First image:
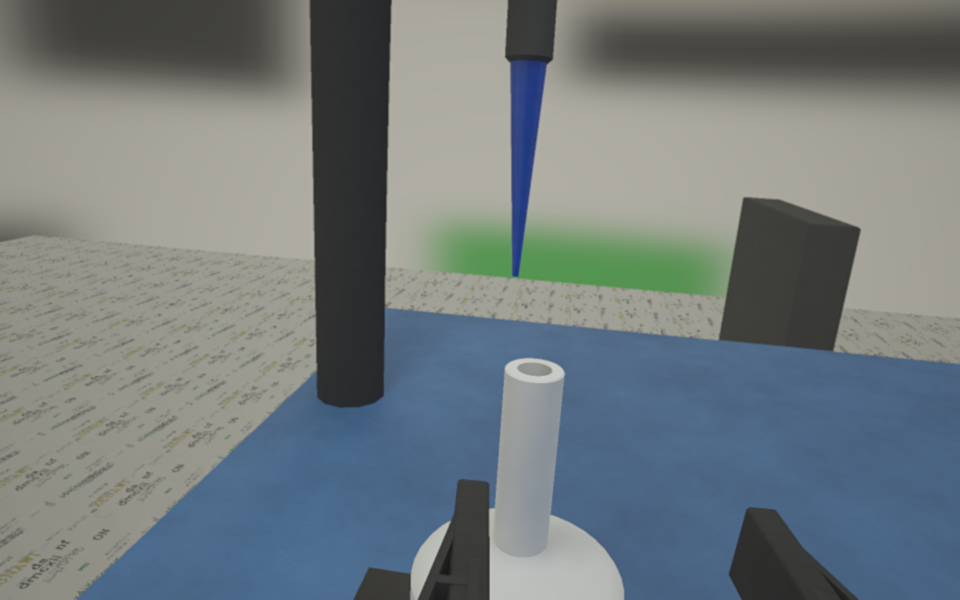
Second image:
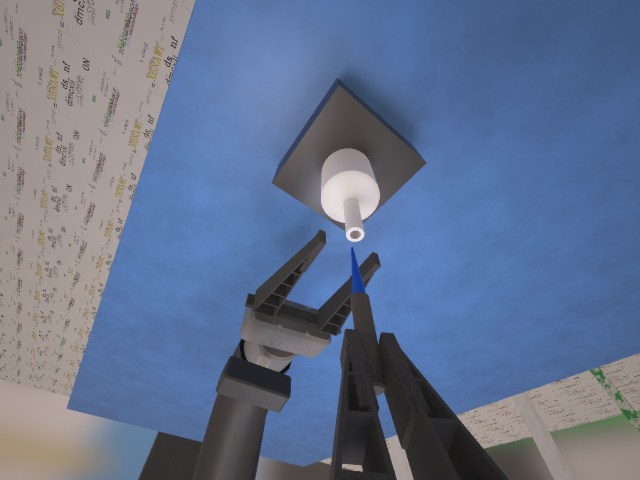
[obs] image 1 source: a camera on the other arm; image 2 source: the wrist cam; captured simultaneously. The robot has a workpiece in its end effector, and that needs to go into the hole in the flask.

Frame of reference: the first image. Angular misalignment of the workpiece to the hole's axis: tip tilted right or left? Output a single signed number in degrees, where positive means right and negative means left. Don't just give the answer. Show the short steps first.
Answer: Tip at (515, 276)
50 mm back along its center line: (529, 45)
If it were straight, that would be at (532, 44)
The difference has a component of 2.8 px left
At about 4.76 px/mm, that's 2.8 / 4.76 = 0.6 mm
Its back end leans asin(0.6 / 50) = 1° that way, so its tip points right
Final answer: 1
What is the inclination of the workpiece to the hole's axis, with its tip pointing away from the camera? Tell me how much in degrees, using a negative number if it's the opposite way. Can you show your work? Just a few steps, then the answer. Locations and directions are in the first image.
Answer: Tip at (515, 276)
50 mm back along its center line: (529, 45)
If it were straight, that would be at (532, 44)
The difference has a component of 1.2 px away from the camera
At about 0.6 px/mm, that's 1.2 / 0.6 = 2.0 mm
Its back end leans asin(2.0 / 50) = 2° that way, so its tip points towards the camera
Final answer: -2
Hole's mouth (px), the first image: (534, 369)
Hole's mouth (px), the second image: (355, 234)
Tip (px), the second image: (352, 247)
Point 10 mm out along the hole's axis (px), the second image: (356, 242)
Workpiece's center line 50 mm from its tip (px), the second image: (360, 302)
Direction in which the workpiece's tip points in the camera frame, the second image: [0.03, -0.58, 0.81]
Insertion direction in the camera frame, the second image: [0.04, -0.62, 0.79]
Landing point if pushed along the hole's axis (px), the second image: (349, 229)
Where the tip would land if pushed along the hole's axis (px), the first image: (508, 364)
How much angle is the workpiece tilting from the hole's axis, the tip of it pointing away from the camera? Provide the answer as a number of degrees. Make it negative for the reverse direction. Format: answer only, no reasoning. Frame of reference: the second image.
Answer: 2
